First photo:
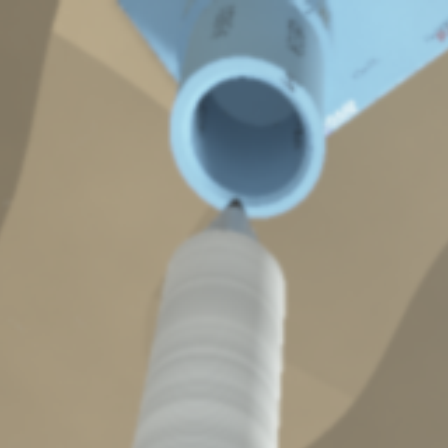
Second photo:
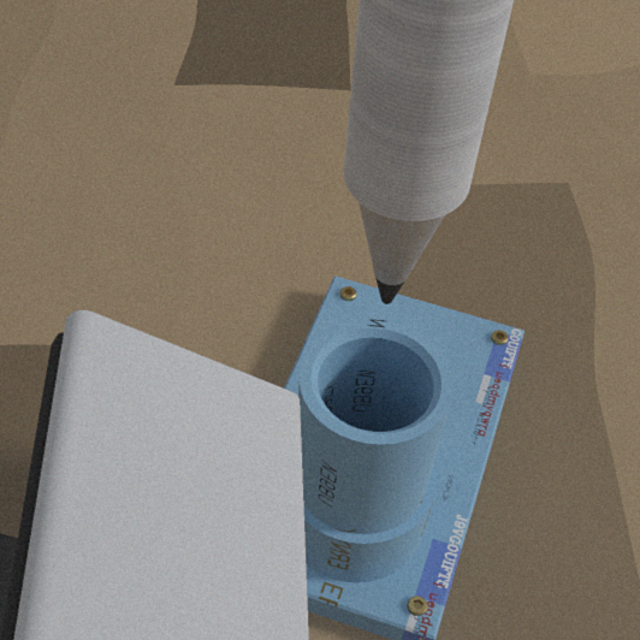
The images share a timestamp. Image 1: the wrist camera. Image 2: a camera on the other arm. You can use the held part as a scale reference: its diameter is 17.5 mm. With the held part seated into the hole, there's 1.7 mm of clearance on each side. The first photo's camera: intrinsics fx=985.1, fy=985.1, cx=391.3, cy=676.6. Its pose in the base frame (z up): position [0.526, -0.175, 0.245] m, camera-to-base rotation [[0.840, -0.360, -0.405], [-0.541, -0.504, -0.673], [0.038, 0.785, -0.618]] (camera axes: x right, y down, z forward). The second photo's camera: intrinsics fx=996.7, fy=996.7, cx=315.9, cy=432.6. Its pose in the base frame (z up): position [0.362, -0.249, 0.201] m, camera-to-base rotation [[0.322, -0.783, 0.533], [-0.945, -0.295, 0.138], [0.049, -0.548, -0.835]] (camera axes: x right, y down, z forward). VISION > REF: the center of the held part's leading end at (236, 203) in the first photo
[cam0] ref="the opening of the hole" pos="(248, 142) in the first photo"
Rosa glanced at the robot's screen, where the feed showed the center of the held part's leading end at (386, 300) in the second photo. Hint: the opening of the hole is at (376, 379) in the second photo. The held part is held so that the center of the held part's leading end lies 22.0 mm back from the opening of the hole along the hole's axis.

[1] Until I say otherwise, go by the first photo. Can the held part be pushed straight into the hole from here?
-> Yes. It's lined up and straight, so guide it straight in.
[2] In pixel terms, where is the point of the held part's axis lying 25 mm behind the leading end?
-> (226, 284)
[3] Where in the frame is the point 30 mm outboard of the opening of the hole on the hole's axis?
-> (238, 226)
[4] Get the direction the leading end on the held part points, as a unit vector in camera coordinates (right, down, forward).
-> [-0.04, -0.78, 0.62]
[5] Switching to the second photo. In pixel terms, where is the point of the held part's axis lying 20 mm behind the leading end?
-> (401, 206)
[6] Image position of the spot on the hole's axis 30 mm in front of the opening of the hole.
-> (396, 262)
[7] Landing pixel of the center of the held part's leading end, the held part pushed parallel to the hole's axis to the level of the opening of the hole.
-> (373, 382)
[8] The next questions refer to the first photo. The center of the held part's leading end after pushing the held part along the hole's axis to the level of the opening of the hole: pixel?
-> (243, 143)
